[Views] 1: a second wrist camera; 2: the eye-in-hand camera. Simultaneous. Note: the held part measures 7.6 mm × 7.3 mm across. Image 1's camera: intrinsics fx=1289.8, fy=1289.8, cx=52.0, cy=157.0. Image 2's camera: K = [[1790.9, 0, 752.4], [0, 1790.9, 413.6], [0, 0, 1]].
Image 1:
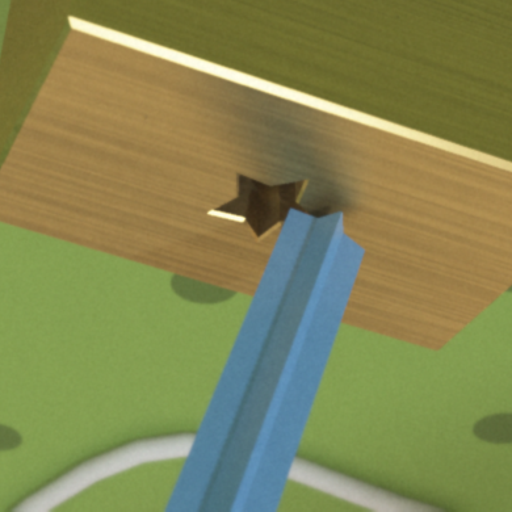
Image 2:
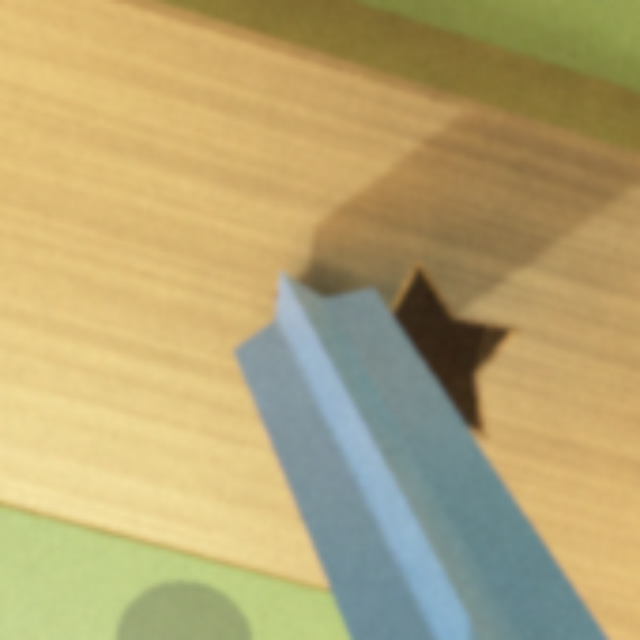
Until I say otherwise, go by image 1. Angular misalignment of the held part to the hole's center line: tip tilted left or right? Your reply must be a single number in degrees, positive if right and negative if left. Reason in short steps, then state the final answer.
Tip at (322, 233)
20 mm back along its center line: (261, 394)
If it were straight, that would be at (330, 428)
The difference has a component of 68.6 px left
At about 12.61 px/mm, that's 68.6 / 12.61 = 5.4 mm
Its tail end leans asin(5.4 / 20) = 16° that way, so its tip points right
Final answer: 16

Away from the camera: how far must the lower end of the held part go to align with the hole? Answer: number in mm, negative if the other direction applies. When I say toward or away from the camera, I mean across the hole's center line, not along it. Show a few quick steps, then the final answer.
Image 1: tip at (322, 233), hole at (265, 207)
Image 2: tip at (311, 336), hole at (422, 361)
Let g be the gap along the axis, d the offset away from image 1's camera, and s the offset to the right in image 1
s ≈ 5.1 mm
In image 1 it looks 2.4 mm out along the axis: 0.78 g + 0.63 d - 0.02 s = 2.4
In image 2 it looks 0.6 mm out along the axis: 0.26 g - 0.83 d + 0.5 s = 0.6
Solving: g = 1.0 mm, d = 2.7 mm
Final answer: -2.7

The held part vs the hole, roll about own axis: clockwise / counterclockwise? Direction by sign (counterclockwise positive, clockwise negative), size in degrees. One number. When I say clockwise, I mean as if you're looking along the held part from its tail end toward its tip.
20

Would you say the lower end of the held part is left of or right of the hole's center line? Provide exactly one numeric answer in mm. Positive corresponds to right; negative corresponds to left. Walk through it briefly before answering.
Tip at (322, 233), hole at (265, 207)
Gap along the axis ≈ 1.1 mm
Pushed straight in, it lands at (322, 224)
Its miss has a component of 56.4 px right
Scale that way ≈ 11.14 px/mm
Offset = 56.4 / 11.14 = 5.1 mm
Final answer: 5.1

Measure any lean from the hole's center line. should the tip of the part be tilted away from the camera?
no

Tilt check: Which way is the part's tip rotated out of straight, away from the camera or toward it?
The tip is rotated 10° away from the camera.
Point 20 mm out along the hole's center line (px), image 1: (266, 399)
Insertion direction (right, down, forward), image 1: [0.10, -0.75, 0.65]
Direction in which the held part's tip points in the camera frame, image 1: [0.39, -0.61, 0.69]
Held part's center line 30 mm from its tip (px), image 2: (452, 601)
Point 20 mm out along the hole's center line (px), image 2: (381, 477)
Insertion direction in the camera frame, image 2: [-0.09, -0.27, 0.96]
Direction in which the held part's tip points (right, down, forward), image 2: [-0.38, -0.36, 0.85]
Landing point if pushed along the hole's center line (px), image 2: (314, 331)

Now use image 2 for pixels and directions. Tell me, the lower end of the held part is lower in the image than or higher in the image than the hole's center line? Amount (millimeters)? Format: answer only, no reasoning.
Higher, 1.7 mm

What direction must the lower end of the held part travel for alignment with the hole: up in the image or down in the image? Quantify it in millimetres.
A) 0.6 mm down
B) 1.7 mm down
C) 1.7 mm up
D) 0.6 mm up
B
